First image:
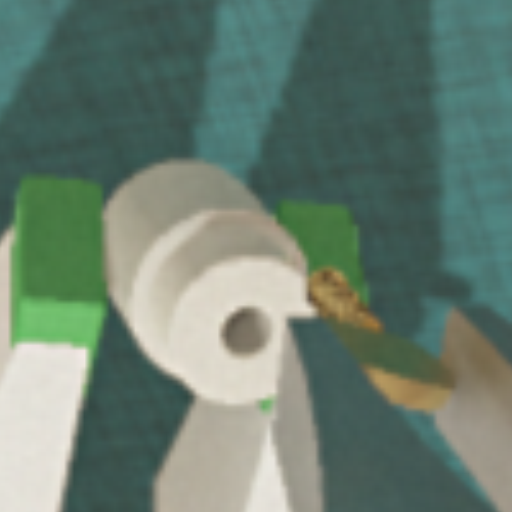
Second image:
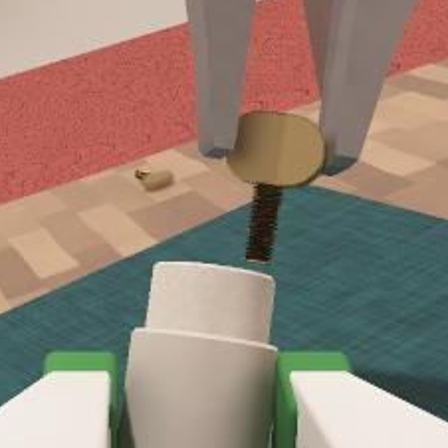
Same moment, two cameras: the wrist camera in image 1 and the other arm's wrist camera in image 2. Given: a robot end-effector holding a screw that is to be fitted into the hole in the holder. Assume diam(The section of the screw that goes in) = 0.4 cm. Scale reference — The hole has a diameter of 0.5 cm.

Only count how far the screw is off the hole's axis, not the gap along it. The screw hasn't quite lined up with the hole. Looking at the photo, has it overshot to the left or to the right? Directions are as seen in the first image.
It has overshot to the right.

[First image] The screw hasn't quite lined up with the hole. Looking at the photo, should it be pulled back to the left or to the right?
It should be pulled back to the left.

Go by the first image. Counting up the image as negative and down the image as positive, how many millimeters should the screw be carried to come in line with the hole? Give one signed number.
+5 mm

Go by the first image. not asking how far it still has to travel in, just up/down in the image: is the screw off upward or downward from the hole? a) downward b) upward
b
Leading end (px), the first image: (323, 287)
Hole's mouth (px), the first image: (248, 332)
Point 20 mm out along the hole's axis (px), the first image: (322, 430)
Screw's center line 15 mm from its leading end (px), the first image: (385, 368)
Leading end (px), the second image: (257, 263)
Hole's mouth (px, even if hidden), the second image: (214, 271)
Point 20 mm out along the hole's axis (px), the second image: (235, 110)
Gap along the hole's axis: 0.2 cm
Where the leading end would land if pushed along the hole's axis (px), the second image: (255, 281)
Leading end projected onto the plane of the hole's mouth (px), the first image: (314, 277)

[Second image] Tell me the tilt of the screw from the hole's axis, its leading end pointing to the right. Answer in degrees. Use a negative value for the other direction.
-1
